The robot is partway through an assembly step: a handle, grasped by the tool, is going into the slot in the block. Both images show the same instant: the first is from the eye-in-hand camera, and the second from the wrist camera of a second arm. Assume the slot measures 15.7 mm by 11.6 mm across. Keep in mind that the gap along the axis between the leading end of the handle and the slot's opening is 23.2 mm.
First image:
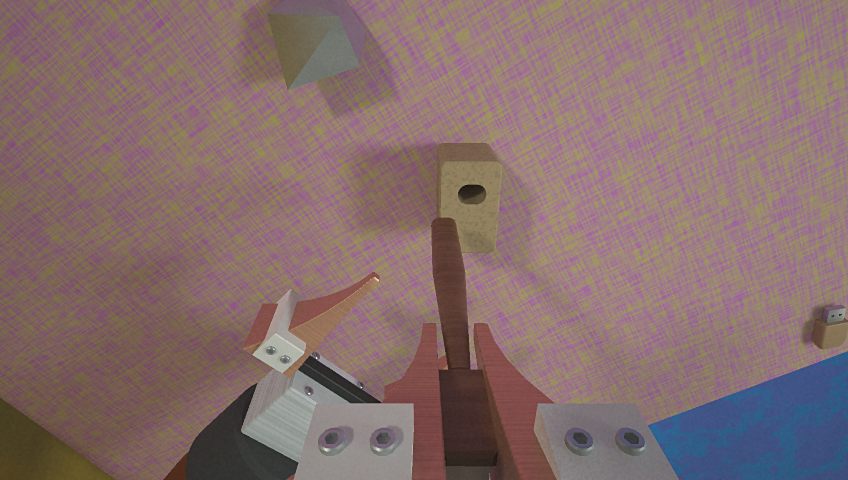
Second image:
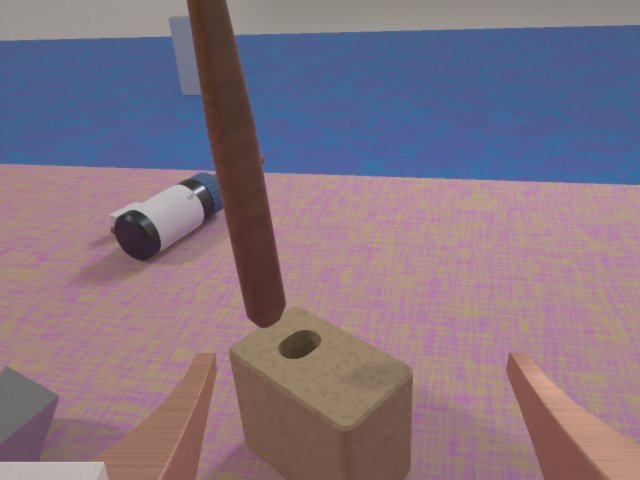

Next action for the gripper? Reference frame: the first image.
Swing the handle's tail end 4 degrees away from the camera, pivoting on its leading end. Shift the handle 17.7 mm right and 3.0 mm towards the camera. Then guide it straight in.

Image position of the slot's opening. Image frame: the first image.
(472, 194)

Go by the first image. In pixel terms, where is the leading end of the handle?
(443, 222)

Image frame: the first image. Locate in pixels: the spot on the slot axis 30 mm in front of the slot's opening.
(478, 215)

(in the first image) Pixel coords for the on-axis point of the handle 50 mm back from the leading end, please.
(447, 264)

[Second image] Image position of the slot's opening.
(299, 344)

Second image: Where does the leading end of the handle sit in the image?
(268, 320)

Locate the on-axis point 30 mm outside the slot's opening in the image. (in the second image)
(292, 268)

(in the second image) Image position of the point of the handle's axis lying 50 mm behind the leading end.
(236, 156)

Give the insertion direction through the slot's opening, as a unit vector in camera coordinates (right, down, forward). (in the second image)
[0.06, 0.87, 0.50]

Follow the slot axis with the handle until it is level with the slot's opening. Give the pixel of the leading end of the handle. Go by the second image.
(276, 380)

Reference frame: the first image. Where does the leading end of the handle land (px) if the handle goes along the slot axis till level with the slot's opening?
(441, 206)

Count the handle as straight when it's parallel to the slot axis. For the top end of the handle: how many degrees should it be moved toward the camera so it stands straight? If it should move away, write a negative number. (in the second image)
+3°

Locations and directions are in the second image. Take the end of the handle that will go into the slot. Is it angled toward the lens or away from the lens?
Toward the lens
